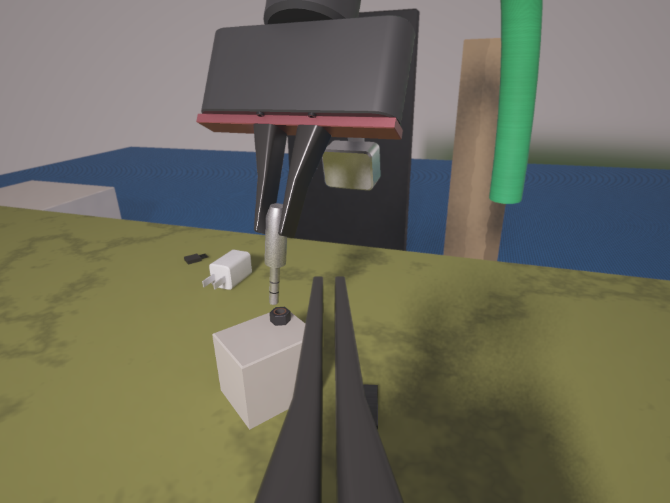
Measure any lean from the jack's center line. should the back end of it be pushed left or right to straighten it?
left
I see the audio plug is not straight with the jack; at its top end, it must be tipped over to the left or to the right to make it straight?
It must be tipped to the left.
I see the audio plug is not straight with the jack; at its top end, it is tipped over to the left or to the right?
It is tipped to the right.
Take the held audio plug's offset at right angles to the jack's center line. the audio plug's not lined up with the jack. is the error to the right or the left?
to the left
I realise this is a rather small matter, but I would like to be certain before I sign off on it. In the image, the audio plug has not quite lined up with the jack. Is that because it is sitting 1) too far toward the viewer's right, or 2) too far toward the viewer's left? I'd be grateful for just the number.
2
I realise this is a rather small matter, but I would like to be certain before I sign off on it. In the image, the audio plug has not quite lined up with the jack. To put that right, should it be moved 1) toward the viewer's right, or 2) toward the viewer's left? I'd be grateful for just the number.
1
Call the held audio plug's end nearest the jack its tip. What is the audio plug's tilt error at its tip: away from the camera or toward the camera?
The tip is off by 4° away from the camera.
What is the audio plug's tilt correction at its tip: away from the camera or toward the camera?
The tip needs 4° toward the camera.
